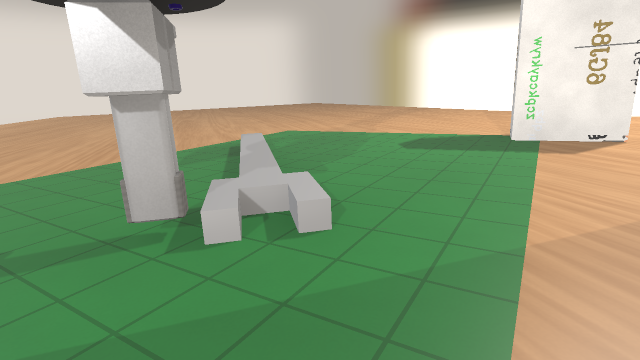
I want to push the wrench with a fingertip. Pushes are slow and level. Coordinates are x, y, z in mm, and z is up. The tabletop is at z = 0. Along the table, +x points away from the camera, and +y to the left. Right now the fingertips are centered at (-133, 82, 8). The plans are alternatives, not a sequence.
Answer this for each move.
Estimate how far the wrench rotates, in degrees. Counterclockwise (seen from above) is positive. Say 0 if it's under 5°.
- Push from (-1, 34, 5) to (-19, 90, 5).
20
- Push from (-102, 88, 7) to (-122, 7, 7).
22
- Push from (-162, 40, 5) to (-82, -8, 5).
21
